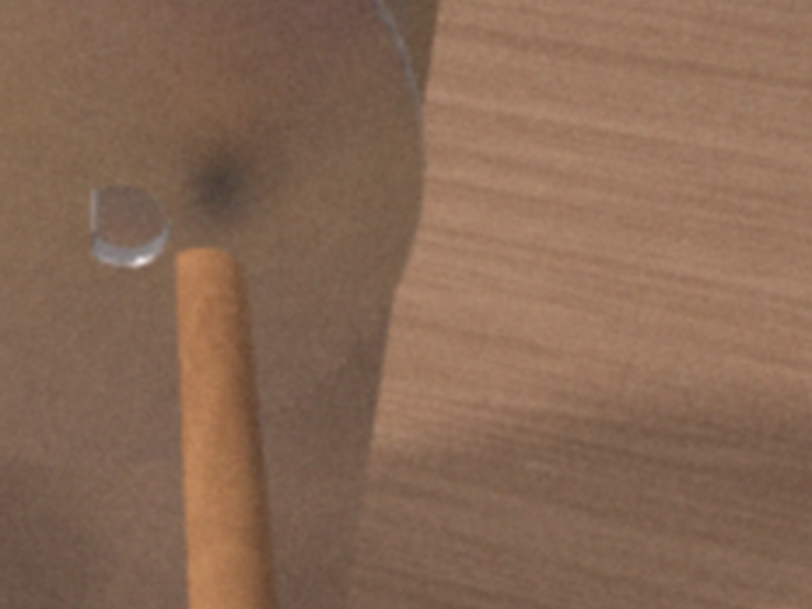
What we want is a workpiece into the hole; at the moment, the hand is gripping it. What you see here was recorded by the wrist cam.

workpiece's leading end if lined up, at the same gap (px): (112, 276)
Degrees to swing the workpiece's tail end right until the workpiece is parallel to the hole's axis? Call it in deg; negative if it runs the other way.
-6
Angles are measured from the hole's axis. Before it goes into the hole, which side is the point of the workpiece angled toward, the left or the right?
It's angled toward the left.
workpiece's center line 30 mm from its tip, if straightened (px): (182, 491)
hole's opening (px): (121, 225)
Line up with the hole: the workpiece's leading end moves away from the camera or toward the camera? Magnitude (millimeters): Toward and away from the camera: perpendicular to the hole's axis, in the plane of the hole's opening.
away, 1 mm
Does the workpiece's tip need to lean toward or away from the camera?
It needs to lean away from the camera.
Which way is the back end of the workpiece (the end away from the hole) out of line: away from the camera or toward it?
Away from the camera
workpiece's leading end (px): (202, 282)
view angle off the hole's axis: 34°
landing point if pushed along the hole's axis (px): (207, 231)
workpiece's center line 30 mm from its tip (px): (215, 509)
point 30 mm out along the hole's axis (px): (88, 409)
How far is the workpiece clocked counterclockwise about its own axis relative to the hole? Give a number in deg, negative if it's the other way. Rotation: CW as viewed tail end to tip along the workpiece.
+4
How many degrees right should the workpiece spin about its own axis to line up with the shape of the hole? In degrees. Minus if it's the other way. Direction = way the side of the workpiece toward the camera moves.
+4
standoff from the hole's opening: 9 mm
